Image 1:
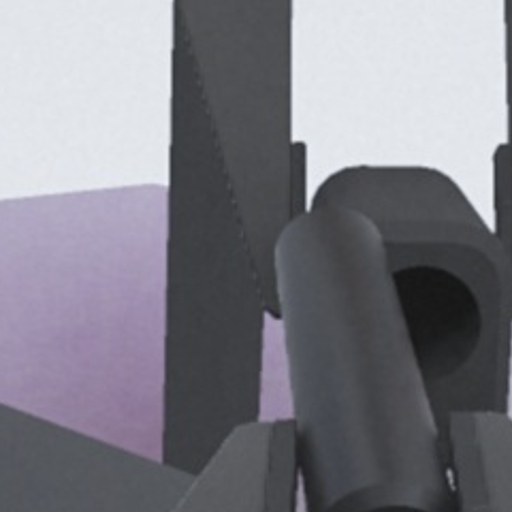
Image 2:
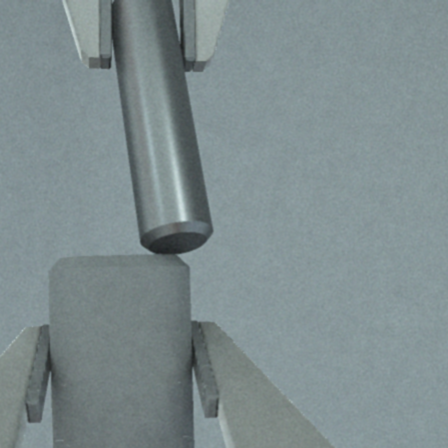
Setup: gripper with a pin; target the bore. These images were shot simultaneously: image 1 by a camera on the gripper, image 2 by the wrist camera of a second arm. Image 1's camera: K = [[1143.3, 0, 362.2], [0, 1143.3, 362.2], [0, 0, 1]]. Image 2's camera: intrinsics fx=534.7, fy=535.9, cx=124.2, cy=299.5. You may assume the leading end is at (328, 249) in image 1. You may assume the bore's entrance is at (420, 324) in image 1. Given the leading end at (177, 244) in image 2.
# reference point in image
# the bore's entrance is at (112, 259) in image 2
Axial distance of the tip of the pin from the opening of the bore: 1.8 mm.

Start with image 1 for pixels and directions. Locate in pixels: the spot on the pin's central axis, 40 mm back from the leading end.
(368, 450)

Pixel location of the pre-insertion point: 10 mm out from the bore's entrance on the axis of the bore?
(427, 347)

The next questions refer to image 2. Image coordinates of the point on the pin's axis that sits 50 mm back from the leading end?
(142, 23)

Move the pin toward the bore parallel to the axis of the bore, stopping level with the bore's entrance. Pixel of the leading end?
(177, 253)

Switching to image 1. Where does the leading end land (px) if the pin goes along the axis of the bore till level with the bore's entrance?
(328, 246)

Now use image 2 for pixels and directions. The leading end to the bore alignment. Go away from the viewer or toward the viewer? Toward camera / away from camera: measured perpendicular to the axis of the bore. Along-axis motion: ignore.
Away

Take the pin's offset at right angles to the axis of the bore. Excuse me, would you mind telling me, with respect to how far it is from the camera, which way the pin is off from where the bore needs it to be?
Too near the camera

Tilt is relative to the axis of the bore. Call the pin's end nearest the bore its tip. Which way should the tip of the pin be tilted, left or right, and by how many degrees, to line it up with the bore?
Left, 6 degrees

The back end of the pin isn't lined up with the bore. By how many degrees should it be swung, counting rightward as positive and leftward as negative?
+6°

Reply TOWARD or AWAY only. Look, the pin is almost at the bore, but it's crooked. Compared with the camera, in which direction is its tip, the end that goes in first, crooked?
TOWARD

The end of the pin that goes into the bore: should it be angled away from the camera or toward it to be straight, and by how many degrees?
Away from the camera, 17°

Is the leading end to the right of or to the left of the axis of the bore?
Right

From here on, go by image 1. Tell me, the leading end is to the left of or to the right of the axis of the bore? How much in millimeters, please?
Left, 12 mm

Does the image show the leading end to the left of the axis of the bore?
Yes

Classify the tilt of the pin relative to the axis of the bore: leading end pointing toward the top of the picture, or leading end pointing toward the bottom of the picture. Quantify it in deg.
Up, 17 deg

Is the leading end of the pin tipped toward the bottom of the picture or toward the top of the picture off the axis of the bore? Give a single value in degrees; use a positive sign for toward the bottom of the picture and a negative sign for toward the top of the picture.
-17
